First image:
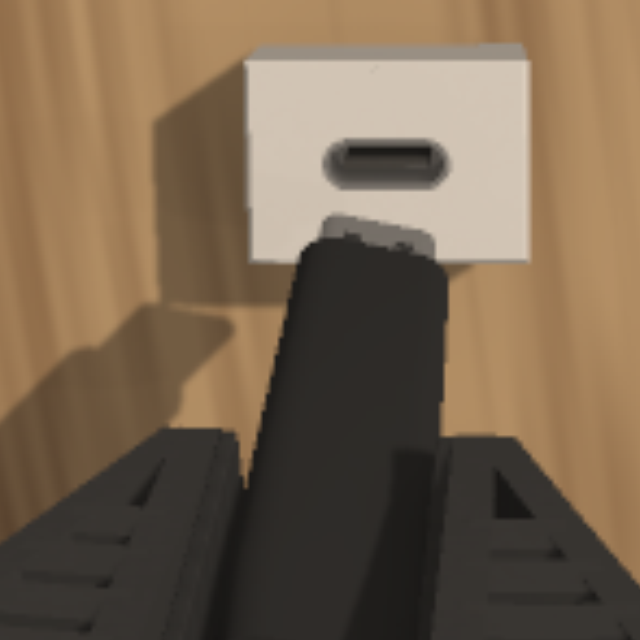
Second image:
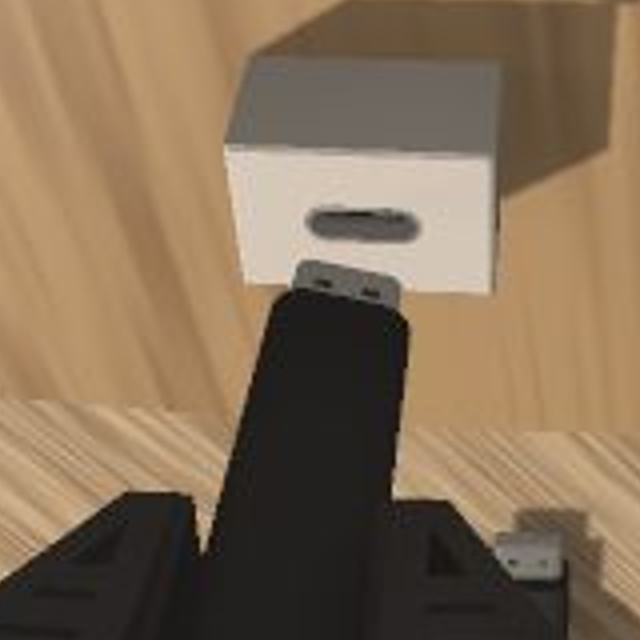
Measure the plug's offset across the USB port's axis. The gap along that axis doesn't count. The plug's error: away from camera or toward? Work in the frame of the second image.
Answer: Toward the camera.
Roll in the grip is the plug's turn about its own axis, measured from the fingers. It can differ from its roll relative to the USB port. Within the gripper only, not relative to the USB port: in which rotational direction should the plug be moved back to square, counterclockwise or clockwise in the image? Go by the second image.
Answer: Counterclockwise
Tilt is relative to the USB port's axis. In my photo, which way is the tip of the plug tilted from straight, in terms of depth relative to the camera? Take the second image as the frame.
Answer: Away from the camera
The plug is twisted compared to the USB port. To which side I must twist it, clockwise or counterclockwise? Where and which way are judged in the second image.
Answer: Counterclockwise
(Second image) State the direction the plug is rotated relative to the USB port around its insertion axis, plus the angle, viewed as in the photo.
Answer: clockwise, 12°
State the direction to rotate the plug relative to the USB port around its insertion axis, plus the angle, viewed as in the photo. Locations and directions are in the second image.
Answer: counterclockwise, 12°
